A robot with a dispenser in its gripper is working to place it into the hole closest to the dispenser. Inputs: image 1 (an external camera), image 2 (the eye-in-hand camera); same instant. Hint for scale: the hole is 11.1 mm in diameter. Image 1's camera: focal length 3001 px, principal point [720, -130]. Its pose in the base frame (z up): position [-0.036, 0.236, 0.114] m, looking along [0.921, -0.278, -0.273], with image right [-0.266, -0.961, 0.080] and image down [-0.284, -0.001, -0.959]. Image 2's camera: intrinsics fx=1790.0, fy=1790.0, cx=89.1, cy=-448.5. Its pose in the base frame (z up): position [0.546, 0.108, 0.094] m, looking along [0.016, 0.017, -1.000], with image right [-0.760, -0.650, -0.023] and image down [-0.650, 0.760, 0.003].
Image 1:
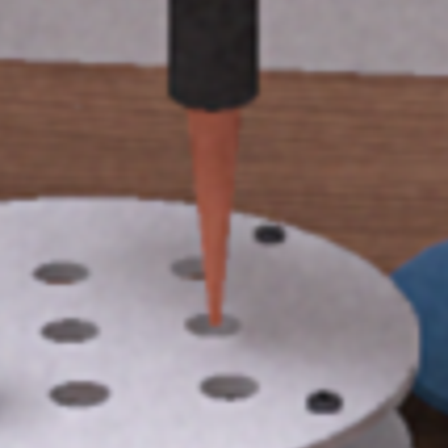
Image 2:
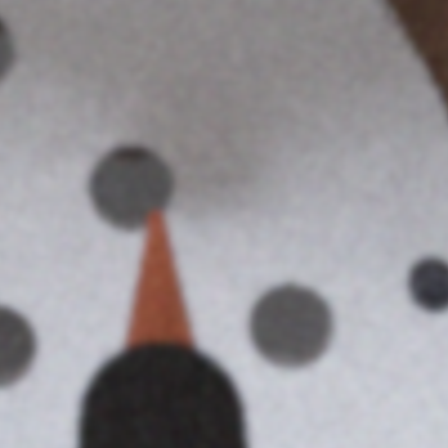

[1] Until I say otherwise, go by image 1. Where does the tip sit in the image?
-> [215, 323]

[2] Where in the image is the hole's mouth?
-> [213, 325]

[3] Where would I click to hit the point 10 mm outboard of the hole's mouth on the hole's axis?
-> [214, 277]

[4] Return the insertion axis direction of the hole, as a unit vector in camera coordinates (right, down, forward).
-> [-0.08, 0.96, 0.27]

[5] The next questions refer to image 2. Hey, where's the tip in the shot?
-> [156, 218]

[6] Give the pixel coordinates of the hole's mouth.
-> [131, 188]

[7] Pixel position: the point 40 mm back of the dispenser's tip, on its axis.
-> [160, 382]

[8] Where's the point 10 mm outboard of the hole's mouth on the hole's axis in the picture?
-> [131, 218]

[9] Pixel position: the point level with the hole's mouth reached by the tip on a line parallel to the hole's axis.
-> [156, 211]

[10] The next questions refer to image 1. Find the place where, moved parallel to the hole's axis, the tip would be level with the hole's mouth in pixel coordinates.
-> [214, 335]

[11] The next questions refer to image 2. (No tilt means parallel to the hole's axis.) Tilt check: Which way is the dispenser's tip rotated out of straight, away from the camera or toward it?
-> The tip is rotated 3° toward the camera.

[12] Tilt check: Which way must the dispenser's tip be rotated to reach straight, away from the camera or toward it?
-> The tip must be rotated 3° away from the camera.

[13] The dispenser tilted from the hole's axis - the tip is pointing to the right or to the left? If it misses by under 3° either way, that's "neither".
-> neither

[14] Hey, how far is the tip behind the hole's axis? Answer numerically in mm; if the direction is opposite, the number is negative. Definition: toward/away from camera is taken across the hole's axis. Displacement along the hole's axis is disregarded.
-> 3.0

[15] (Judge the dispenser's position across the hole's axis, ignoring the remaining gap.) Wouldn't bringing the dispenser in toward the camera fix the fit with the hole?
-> Yes
